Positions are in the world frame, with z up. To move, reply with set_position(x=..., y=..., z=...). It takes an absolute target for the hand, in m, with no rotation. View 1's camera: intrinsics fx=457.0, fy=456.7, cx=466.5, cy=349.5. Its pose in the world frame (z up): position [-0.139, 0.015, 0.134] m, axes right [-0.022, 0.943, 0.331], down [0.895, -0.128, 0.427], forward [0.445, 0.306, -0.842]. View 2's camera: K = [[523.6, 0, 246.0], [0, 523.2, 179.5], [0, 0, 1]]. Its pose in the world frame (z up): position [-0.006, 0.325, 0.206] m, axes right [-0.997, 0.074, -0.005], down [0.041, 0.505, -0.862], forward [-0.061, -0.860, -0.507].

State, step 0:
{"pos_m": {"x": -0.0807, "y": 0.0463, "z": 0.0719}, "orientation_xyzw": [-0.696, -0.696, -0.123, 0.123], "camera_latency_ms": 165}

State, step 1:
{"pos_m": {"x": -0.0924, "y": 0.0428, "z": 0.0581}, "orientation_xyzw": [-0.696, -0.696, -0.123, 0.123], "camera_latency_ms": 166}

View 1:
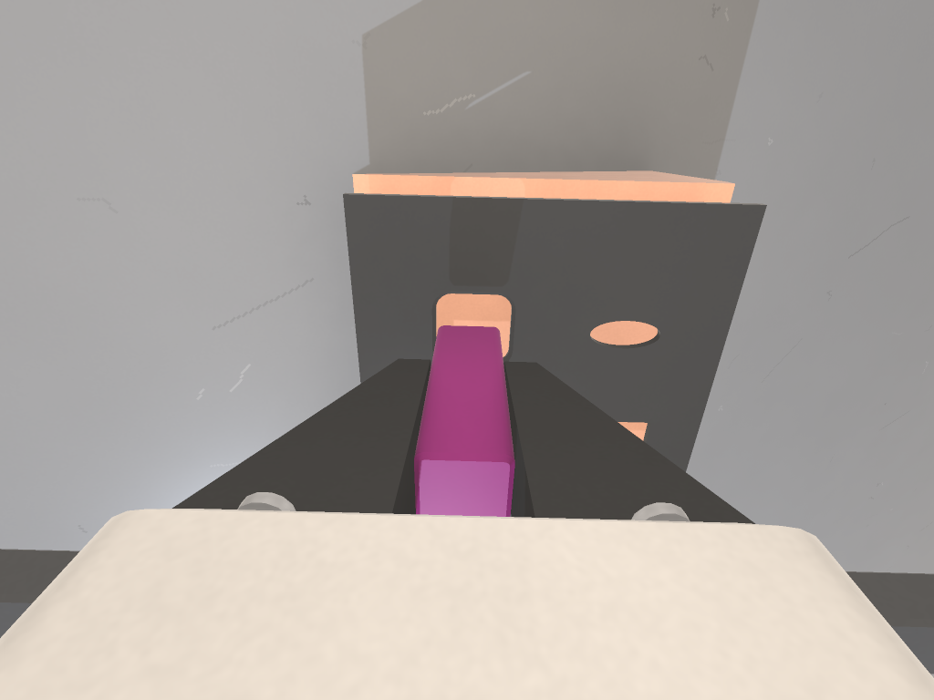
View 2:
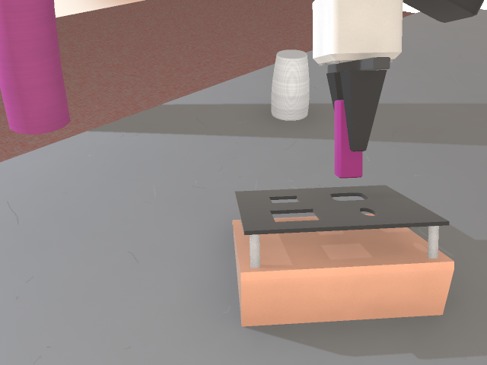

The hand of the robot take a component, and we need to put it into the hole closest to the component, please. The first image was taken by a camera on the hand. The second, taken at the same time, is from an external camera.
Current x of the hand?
-0.0924 m

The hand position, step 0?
{"x": -0.0807, "y": 0.0463, "z": 0.0719}

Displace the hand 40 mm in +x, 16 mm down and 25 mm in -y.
set_position(x=-0.0524, y=0.0178, z=0.0421)
